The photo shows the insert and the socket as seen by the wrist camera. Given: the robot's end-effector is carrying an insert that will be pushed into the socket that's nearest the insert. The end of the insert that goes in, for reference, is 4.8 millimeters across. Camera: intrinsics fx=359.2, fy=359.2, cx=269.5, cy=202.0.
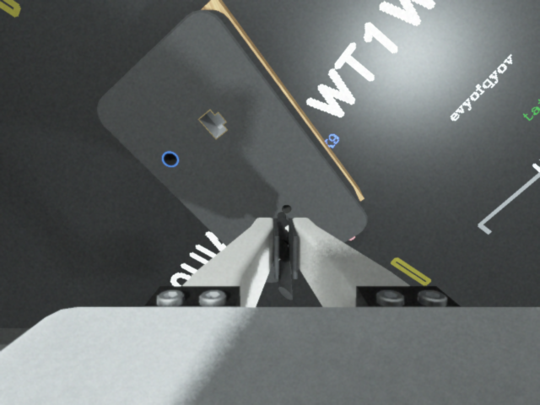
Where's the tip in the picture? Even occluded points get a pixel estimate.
(281, 215)

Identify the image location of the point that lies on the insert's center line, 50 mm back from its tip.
(284, 278)

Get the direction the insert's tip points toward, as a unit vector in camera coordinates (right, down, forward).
[0.00, -0.48, 0.88]

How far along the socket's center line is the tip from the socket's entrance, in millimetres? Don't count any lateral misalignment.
8.0 mm

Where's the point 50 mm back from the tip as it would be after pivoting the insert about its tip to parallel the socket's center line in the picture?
(284, 278)

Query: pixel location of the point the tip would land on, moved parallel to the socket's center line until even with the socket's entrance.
(281, 208)

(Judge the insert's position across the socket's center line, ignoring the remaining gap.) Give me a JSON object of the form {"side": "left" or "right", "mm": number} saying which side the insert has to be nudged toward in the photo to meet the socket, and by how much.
{"side": "right", "mm": 3.0}

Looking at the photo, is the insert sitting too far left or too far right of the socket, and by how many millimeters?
Too far left, 3.0 mm

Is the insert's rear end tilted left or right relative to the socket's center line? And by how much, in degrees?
0.0°

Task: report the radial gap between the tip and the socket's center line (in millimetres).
3.1 mm
